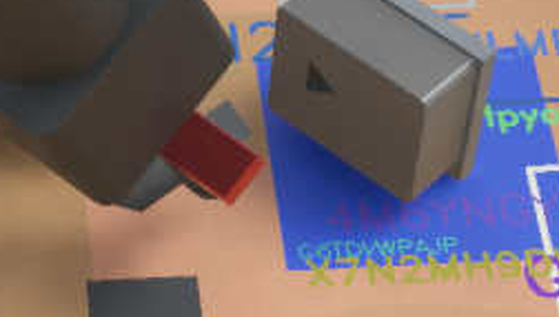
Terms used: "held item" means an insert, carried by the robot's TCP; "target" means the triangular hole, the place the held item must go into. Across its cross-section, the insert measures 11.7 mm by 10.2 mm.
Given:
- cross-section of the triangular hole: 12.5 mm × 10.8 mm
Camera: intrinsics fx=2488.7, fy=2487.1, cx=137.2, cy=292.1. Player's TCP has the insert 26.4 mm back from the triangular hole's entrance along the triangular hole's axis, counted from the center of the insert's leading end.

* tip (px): [236, 119]
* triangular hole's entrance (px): [317, 81]
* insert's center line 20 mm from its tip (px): [184, 155]
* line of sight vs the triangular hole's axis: 56°
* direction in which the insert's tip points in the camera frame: [0.71, -0.52, 0.47]
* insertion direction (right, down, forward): [0.68, -0.56, 0.47]
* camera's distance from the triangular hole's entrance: 69.3 cm
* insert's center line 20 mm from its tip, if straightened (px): [186, 158]
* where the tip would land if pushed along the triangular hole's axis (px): [299, 69]

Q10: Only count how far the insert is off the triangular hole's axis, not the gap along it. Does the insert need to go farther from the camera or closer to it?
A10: Closer to the camera, by 3.0 mm.

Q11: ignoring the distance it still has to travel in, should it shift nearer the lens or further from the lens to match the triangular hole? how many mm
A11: nearer the lens, 3.0 mm
